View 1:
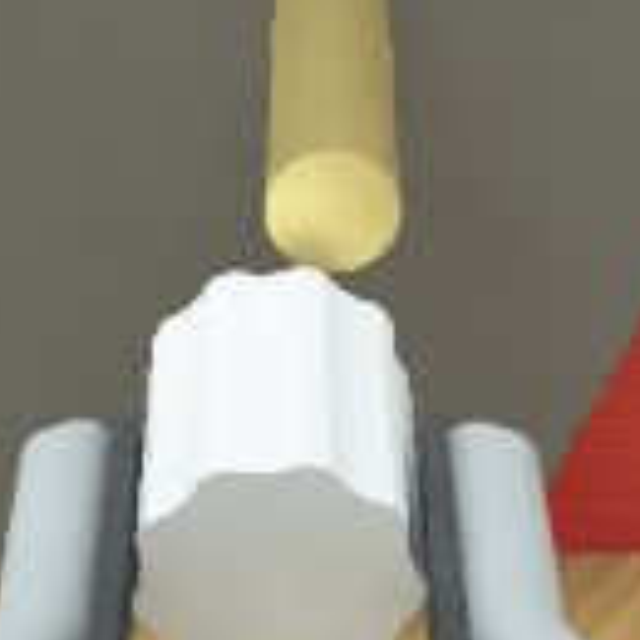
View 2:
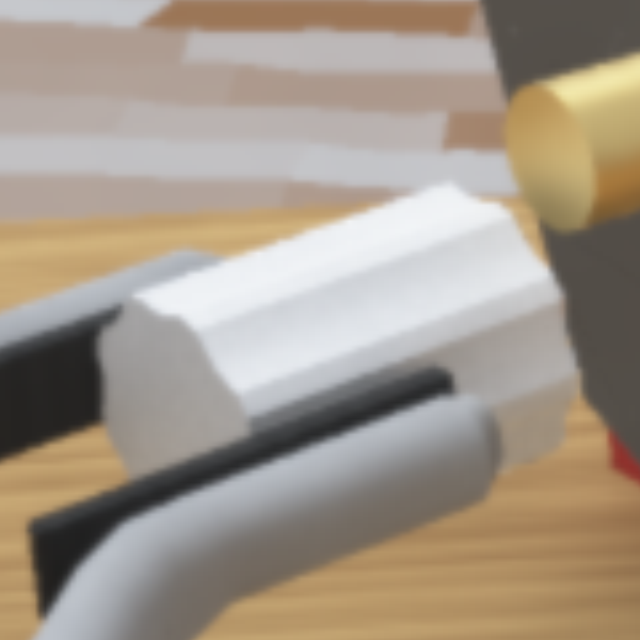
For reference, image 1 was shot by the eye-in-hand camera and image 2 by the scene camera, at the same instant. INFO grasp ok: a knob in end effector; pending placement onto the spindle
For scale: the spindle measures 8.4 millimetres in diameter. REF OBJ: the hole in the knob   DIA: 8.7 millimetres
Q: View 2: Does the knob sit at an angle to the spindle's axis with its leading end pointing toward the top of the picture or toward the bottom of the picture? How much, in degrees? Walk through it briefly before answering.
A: Leading end at (494, 322)
20 mm back along its center line: (196, 435)
If it were straight, that would be at (191, 420)
The difference has a component of 15.5 px toward the bottom of the picture
At about 18.52 px/mm, that's 15.5 / 18.52 = 0.8 mm
Its back end leans asin(0.8 / 20) = 2° that way, so its leading end points toward the top of the picture
So: Up, 2 degrees

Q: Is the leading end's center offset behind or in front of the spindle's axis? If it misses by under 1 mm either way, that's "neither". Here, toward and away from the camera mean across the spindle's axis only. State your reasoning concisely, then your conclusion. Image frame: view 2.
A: View 2: leading end at (494, 322), spindle at (549, 158)
View 1: leading end at (277, 374), spindle at (332, 212)
Let g be the gap along the axis, d the offset away from view 2's camera, and s the offset downward in view 2
s ≈ 7.8 mm
In view 2 it looks 5.7 mm out along the axis: 0.85 g + 0.53 d - 0.01 s = 5.7
In view 1 it looks -3.6 mm across the axis (right is positive): -0.89 d + 0.46 s = -3.6
Solving: g = 1.8 mm, d = 8.1 mm
So: Behind

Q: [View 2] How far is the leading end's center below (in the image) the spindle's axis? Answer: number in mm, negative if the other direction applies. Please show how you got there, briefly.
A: Leading end at (494, 322), spindle at (549, 158)
Gap along the axis ≈ 1.7 mm
Pushed straight on, it lands at (518, 314)
Its miss has a component of 139.6 px toward the bottom of the picture
Scale that way ≈ 17.87 px/mm
Offset = 139.6 / 17.87 = 7.8 mm
So: 7.8
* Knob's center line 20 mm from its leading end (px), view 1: (277, 572)
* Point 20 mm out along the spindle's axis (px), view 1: (334, 380)
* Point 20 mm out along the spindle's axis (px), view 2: (241, 251)
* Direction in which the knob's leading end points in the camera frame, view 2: [0.74, -0.33, 0.59]
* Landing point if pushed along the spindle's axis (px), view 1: (278, 361)

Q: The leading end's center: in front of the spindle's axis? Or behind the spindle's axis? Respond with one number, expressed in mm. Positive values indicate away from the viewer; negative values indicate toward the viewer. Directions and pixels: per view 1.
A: 10.8

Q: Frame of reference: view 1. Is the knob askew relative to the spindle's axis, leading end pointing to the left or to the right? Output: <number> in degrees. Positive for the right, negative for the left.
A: -1
